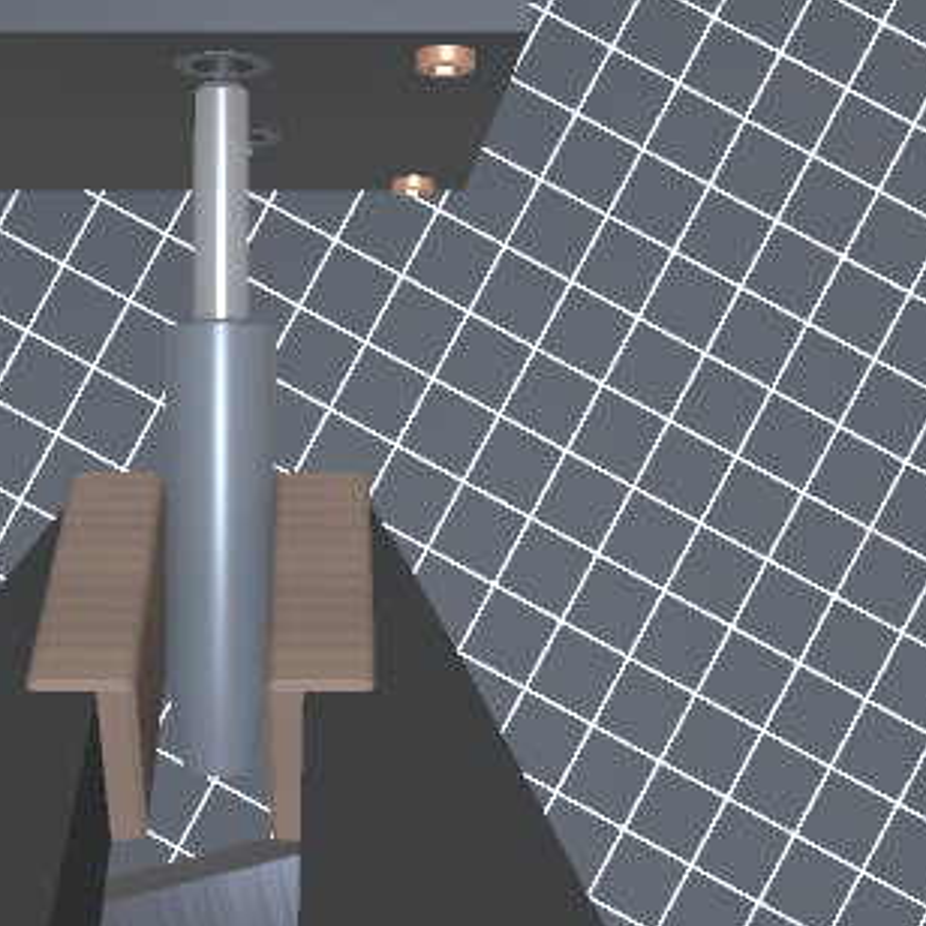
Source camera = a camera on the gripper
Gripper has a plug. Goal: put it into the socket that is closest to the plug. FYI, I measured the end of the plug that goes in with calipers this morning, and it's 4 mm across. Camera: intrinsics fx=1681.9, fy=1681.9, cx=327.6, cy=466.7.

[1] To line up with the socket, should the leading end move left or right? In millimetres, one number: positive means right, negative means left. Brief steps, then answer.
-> Leading end at (221, 84), socket at (222, 66)
Gap along the axis ≈ 1.4 mm
Pushed straight in, it lands at (221, 66)
Its miss has a component of 0.8 px left
Scale that way ≈ 13.53 px/mm
Offset = 0.8 / 13.53 = 0.1 mm
=> +0.1
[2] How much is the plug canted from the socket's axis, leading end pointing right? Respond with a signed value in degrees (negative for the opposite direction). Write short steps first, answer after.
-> Leading end at (221, 84)
50 mm back along its center line: (219, 758)
If it were straight, that would be at (220, 762)
The difference has a component of 0.7 px left
At about 13.59 px/mm, that's 0.7 / 13.59 = 0.1 mm
Its tail end leans asin(0.1 / 50) = 0° that way
=> 0
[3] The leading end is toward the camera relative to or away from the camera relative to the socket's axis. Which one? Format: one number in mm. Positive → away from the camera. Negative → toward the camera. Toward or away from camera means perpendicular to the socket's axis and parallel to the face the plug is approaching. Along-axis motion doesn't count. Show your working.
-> Leading end at (221, 84), socket at (222, 66)
Gap along the axis ≈ 1.4 mm
Pushed straight in, it lands at (221, 66)
Its miss has a component of 0.0 px toward the camera
Scale that way ≈ 3.6 px/mm
Offset = 0.0 / 3.6 = 0.0 mm
=> 0.0
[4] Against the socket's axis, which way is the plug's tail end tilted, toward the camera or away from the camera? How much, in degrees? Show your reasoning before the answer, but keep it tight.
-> Leading end at (221, 84)
50 mm back along its center line: (219, 758)
If it were straight, that would be at (220, 762)
The difference has a component of 3.6 px away from the camera
At about 1.97 px/mm, that's 3.6 / 1.97 = 1.8 mm
Its tail end leans asin(1.8 / 50) = 2° that way, so its leading end points toward the camera
=> away, 2 degrees
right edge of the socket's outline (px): (254, 66)
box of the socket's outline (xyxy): [190, 57, 254, 74]
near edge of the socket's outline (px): (222, 57)
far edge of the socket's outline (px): (222, 74)
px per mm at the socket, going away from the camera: 3.6
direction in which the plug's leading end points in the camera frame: [0.00, -1.00, -0.01]
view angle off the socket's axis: 75 degrees
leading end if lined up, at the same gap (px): (222, 84)
